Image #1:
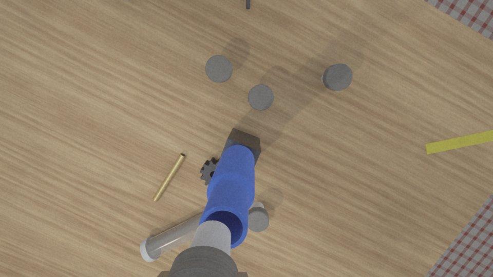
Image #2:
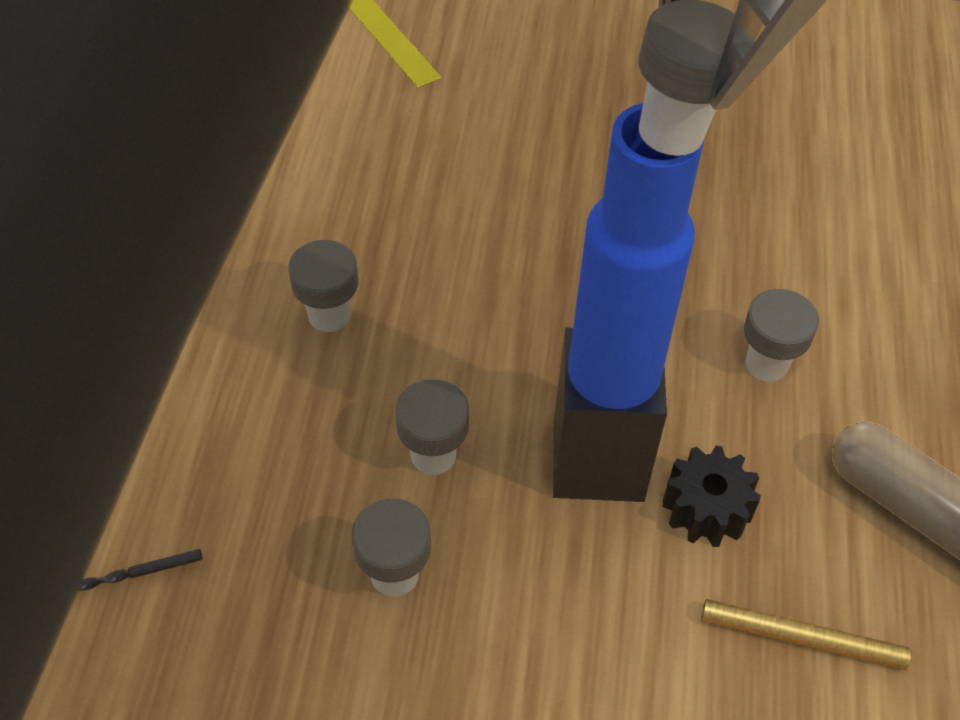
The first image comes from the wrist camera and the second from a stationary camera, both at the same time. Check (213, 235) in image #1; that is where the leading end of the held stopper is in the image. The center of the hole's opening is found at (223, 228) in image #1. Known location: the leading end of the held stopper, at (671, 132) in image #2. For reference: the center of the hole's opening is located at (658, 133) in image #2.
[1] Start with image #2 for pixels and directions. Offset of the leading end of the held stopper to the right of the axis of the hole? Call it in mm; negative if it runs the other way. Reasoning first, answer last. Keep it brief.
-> Tip at (671, 132), hole at (658, 133)
Gap along the axis ≈ 4.5 mm
Pushed straight in, it lands at (668, 143)
Its miss has a component of 12.4 px right
Scale that way ≈ 3.21 px/mm
Offset = 12.4 / 3.21 = 3.9 mm
So: 3.9
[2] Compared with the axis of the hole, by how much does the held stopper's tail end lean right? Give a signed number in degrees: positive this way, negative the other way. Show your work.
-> Tip at (671, 132)
30 mm back along its center line: (694, 55)
If it were straight, that would be at (685, 57)
The difference has a component of 8.3 px right
At about 3.47 px/mm, that's 8.3 / 3.47 = 2.4 mm
Its tail end leans asin(2.4 / 30) = 5° that way, so its tip points left
So: 5
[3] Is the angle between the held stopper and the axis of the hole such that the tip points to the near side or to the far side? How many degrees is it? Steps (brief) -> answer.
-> If it were straight, the held stopper would be seen about 46° from end-on
It's seen about 50° from end-on
Its tail end leans 50 - 46 = 4° to the far side, so its tip points to the near side
So: Near side, 4°
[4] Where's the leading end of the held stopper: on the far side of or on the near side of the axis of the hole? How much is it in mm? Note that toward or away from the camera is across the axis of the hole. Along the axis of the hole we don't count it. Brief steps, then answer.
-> Image #2: tip at (671, 132), hole at (658, 133)
Image #1: tip at (213, 235), hole at (223, 228)
Let g be the gap along the axis, d the offset away from image #2's camera, and s the offset to the right in image #2
s ≈ 3.9 mm
In image #2 it looks 0.8 mm out along the axis: 0.72 g + 0.69 d = 0.8
In image #1 it looks -4.6 mm across the axis (right is positive): 0.94 d - 0.33 s = -4.6
Solving: g = 4.5 mm, d = -3.5 mm
So: Near side, 3.5 mm
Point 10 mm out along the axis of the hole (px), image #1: (220, 239)
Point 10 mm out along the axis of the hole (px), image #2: (662, 109)
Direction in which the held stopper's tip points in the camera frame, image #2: [-0.11, 0.60, 0.79]
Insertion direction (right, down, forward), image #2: [-0.02, 0.58, 0.82]
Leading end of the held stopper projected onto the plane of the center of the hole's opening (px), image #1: (214, 230)
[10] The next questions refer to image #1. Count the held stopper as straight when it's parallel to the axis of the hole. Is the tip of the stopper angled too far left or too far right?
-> Too far left
